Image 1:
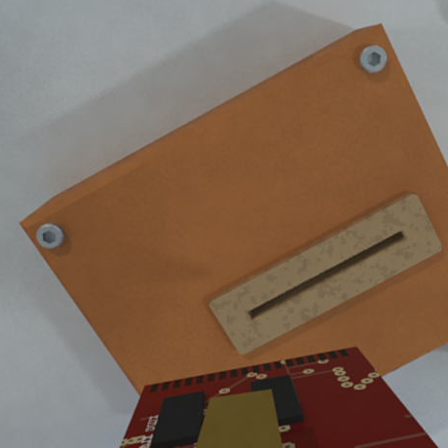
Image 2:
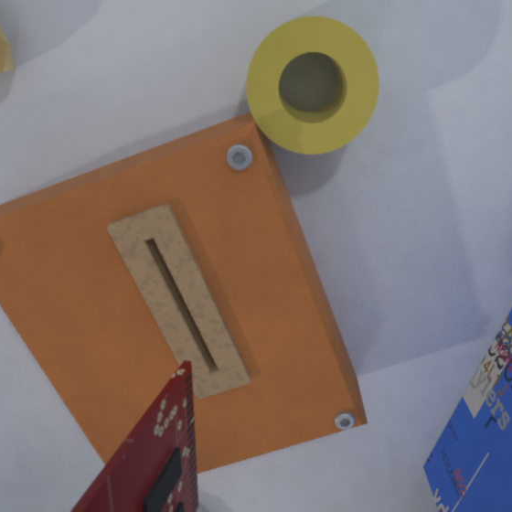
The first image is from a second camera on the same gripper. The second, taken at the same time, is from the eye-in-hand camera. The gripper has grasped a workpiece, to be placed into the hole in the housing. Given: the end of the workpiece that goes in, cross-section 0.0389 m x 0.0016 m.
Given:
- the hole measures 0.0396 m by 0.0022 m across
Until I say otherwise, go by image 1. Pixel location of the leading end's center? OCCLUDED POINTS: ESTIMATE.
(253, 369)
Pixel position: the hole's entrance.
(326, 276)
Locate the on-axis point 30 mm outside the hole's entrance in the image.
(358, 350)
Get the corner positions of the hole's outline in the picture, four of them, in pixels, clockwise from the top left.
(247, 312), (401, 231), (405, 239), (252, 320)
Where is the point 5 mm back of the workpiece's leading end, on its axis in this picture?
(254, 380)
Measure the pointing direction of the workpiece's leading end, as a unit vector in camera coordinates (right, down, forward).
[-0.08, 0.03, 1.00]
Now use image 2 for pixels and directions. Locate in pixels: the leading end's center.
(192, 436)
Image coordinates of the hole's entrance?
(183, 309)
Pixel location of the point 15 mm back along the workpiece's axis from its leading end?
(162, 487)
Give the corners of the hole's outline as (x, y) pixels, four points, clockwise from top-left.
(144, 241), (153, 238), (218, 370), (210, 373)
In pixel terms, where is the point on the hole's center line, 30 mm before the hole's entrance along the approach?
(159, 385)
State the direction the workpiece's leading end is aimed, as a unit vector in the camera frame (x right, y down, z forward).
[0.21, -0.33, 0.92]
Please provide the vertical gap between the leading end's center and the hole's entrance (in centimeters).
2.38 cm
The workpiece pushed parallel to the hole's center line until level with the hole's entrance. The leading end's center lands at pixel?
(205, 371)
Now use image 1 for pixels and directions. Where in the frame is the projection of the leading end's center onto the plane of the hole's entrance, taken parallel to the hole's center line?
(248, 307)
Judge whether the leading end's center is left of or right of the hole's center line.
left
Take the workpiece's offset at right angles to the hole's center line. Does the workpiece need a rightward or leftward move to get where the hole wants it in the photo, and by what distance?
Rightward, 18.8 mm
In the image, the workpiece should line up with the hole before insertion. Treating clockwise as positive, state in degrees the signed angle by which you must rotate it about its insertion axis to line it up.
-21°
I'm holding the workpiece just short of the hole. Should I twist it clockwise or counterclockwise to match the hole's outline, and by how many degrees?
Counterclockwise, 21 degrees.
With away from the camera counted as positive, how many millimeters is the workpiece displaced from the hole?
2.8 mm
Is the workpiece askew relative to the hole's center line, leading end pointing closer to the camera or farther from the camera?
farther
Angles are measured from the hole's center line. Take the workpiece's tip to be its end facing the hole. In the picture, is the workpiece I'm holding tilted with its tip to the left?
Yes
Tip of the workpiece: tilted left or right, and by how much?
Left by 4°
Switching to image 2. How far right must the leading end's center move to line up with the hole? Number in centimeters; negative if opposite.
-0.91
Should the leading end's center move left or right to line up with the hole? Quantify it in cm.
left, 0.91 cm
